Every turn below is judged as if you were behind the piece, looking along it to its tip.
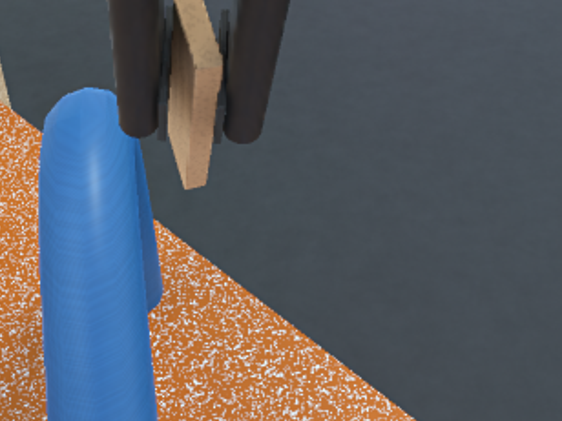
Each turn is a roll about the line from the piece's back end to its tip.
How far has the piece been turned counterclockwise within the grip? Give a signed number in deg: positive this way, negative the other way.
18

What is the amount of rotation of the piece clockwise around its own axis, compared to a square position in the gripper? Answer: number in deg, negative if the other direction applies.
-18
